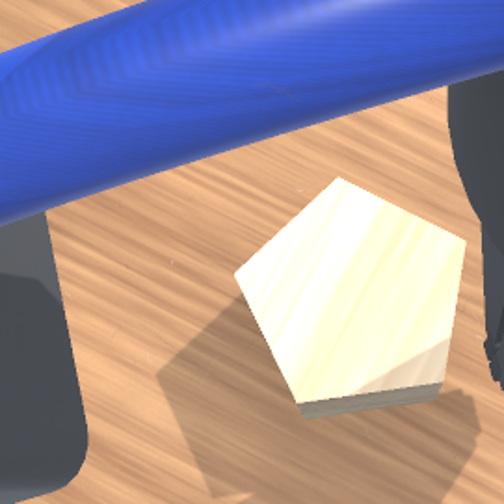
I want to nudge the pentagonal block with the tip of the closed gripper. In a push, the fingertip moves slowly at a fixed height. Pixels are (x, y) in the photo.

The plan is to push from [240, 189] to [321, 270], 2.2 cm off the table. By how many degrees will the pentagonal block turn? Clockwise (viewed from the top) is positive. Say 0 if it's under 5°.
0
